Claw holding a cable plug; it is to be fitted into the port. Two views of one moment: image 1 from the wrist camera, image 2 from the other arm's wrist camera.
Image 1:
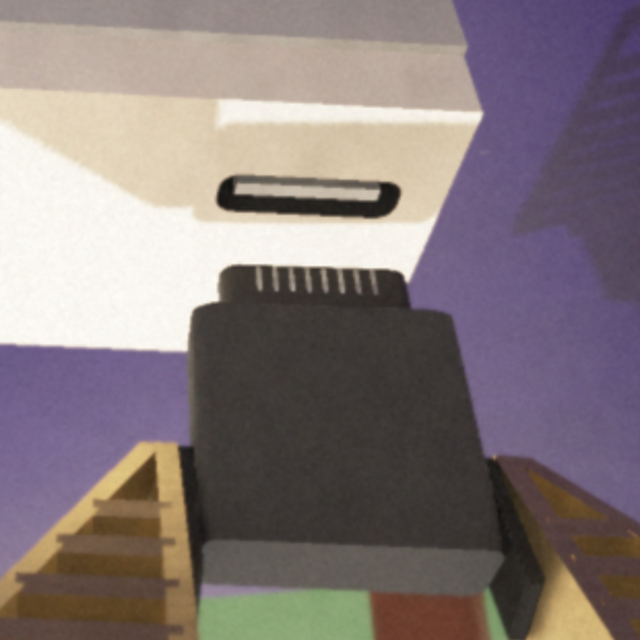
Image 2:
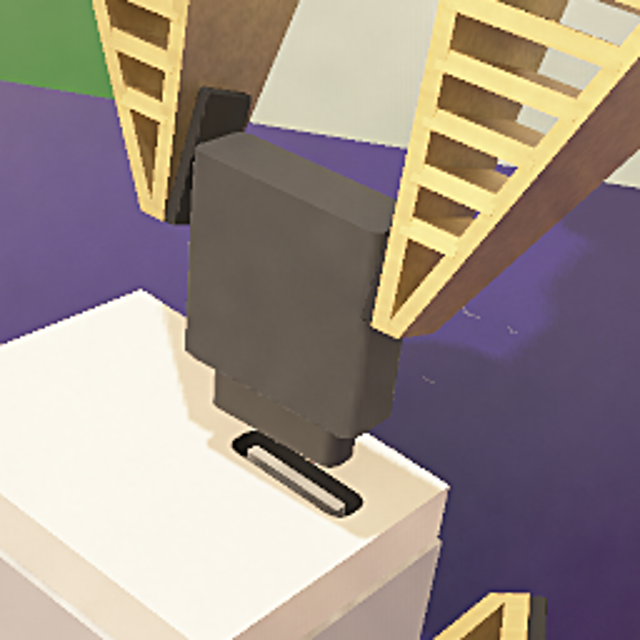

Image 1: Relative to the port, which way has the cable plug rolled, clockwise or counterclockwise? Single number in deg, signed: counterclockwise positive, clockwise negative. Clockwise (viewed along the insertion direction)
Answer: 3
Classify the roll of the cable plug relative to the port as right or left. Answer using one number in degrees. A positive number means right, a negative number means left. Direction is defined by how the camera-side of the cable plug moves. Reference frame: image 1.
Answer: -3
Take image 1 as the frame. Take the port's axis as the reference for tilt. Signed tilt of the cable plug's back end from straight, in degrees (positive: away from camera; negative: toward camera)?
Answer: -2°
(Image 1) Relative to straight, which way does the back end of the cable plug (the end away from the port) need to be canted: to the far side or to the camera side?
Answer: Far side
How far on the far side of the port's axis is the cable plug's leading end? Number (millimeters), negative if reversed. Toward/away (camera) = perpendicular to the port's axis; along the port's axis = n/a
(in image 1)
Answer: 3.5
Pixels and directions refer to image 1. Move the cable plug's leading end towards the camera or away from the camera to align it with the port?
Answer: Towards
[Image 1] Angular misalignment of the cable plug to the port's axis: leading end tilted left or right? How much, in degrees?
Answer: Right, 2 degrees
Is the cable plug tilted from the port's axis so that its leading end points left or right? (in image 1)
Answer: Right
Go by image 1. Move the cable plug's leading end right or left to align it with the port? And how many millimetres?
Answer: Right, 1.4 mm
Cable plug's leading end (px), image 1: (310, 281)
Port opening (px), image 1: (308, 196)
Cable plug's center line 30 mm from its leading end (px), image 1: (341, 523)
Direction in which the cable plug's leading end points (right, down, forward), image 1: [0.05, -0.75, 0.66]
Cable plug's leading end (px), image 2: (282, 428)
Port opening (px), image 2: (296, 472)
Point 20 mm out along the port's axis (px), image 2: (312, 350)
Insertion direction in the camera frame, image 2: [-0.20, 0.79, 0.58]
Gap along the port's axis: 9.4 mm
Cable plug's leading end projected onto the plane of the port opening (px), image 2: (275, 484)
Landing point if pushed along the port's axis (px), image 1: (299, 219)
